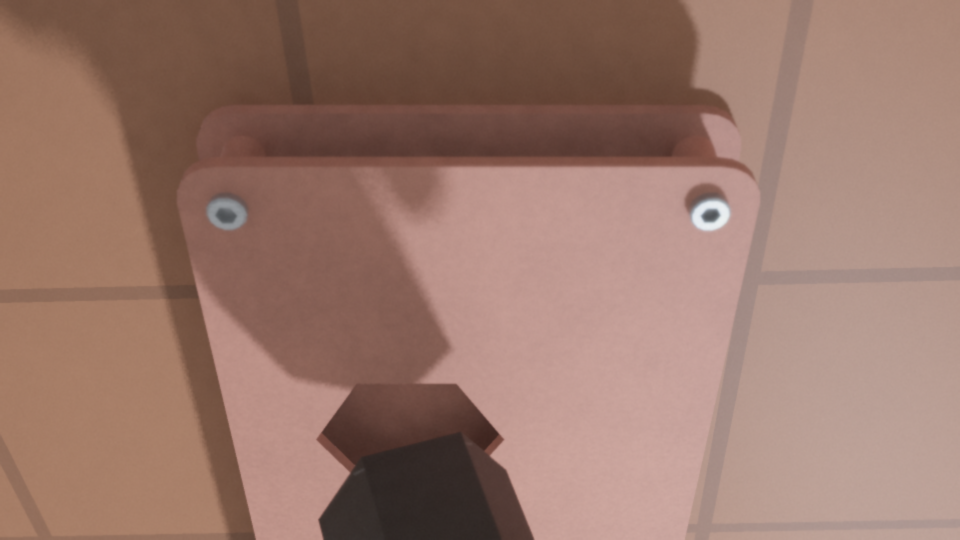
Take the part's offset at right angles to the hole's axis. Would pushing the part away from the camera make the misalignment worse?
No
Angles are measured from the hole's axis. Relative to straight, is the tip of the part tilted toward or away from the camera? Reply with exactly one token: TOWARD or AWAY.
TOWARD
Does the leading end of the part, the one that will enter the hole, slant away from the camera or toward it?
toward
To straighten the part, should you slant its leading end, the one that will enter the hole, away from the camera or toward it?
away
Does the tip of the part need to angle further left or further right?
Further right
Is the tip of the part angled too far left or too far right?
Too far left
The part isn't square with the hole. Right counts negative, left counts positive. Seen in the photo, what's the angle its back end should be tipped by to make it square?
18.1°
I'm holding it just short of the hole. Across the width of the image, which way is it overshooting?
To the right.
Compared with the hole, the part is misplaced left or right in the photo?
Right
